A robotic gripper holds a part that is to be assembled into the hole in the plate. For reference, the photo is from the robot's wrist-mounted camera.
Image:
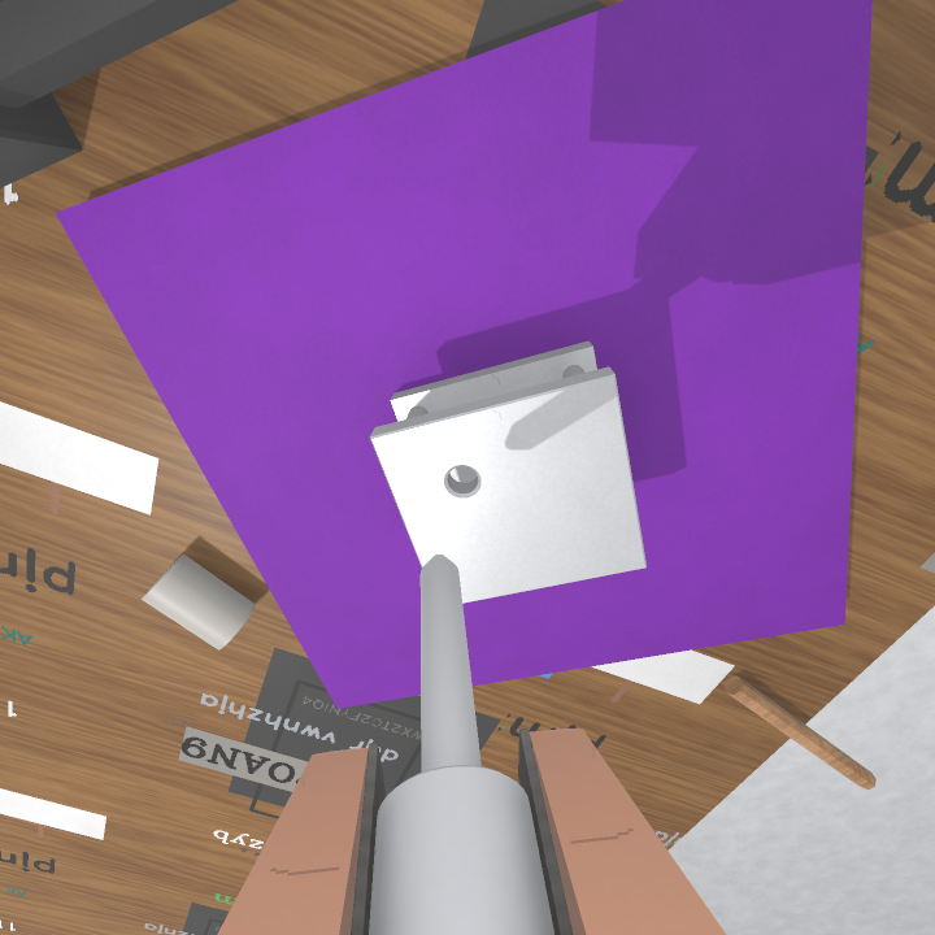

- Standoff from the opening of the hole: 24 mm
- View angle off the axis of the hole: 28°
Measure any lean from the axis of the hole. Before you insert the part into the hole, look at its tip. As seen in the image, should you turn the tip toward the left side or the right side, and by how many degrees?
The right side, 7 degrees
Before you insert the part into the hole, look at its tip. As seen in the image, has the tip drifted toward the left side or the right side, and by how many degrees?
The left side, 7 degrees
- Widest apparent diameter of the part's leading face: 16 px
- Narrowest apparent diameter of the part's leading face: 13 px
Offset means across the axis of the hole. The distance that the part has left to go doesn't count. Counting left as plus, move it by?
-2 mm
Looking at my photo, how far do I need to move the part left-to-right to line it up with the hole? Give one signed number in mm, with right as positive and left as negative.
+2 mm
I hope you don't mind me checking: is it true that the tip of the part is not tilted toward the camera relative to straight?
Yes
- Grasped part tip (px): [438, 560]
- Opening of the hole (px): [462, 481]
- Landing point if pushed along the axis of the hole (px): [449, 491]
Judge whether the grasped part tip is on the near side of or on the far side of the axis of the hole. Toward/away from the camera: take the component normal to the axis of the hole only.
Far side
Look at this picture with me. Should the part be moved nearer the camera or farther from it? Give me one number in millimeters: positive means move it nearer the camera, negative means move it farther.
+3 mm
